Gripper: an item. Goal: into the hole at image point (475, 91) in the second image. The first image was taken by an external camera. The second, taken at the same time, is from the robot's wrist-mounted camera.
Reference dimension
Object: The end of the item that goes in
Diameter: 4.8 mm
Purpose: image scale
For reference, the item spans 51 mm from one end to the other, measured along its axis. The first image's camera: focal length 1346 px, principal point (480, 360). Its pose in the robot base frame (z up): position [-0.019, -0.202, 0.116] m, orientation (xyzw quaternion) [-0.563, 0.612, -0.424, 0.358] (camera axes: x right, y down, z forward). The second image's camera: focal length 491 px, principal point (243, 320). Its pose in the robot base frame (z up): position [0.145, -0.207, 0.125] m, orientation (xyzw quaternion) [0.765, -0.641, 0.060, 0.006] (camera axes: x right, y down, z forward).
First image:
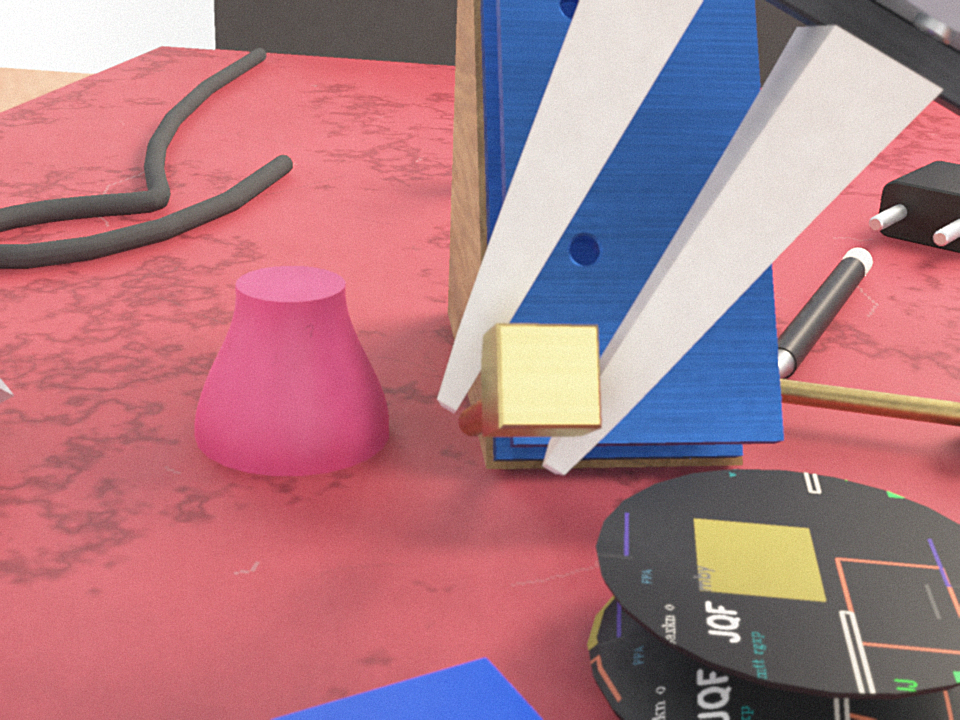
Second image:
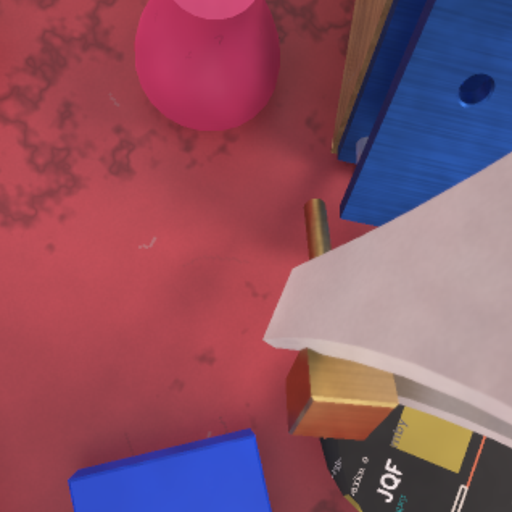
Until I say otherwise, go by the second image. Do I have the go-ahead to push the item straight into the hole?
Not yet. Swing the item's rear end 4.1 degrees to the left and 3.3 degrees nearer to the camera, pivoting on its tip. Shift the item 33.0 mm to the right and 15.7 mm nearer to the camera. Then guide it straight in.
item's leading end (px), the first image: (472, 422)
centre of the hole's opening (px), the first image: (585, 249)
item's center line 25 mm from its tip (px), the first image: (505, 402)
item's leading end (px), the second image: (314, 206)
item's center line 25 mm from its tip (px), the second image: (325, 294)
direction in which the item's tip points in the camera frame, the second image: [0.00, -0.81, 0.59]
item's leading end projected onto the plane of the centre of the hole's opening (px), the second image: (314, 200)
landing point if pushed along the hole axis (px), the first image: (471, 423)
